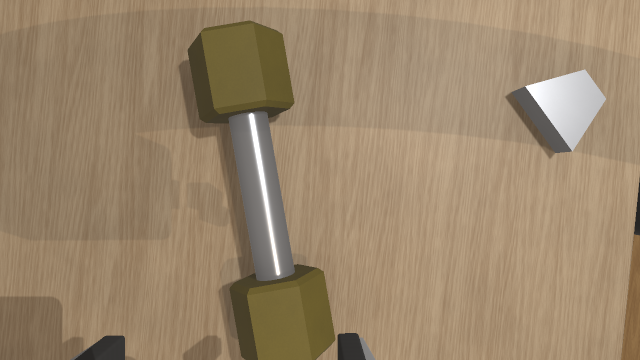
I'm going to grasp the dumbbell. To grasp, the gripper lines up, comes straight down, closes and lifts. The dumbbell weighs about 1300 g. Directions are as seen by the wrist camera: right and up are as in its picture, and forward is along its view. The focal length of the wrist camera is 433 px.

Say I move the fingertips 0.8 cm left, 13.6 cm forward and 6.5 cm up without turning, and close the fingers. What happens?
It swings in the fingers, since they grip too far from its center of mass.

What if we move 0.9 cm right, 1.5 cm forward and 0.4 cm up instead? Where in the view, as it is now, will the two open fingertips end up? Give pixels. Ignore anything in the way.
[172, 326] and [361, 324]

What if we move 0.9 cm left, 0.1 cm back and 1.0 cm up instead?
[95, 324] and [308, 322]

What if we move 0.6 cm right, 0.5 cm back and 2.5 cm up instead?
[137, 277] and [357, 275]

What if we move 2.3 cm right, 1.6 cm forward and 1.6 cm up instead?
[213, 290] and [401, 288]
